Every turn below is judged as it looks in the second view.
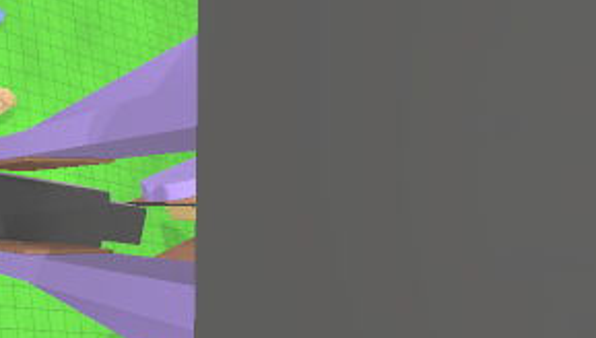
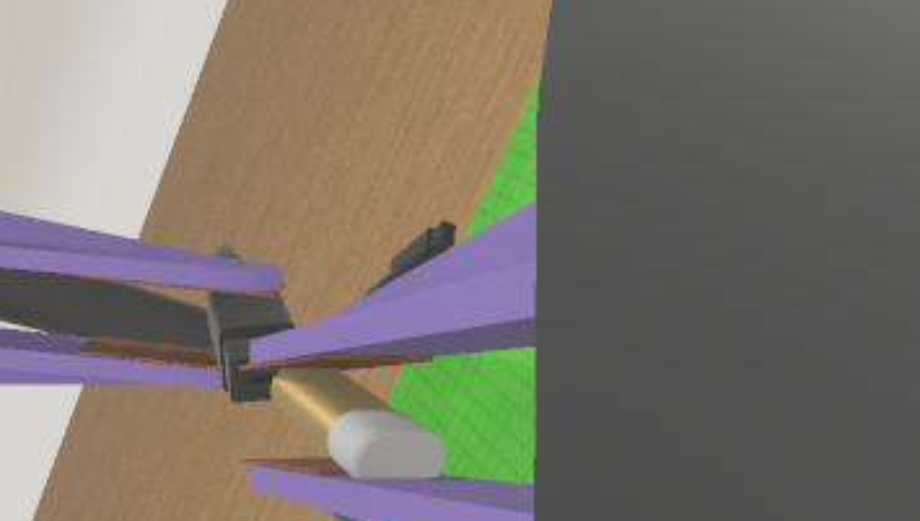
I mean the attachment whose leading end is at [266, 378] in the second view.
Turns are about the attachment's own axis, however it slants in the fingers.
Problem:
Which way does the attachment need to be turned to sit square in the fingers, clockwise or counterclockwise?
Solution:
clockwise
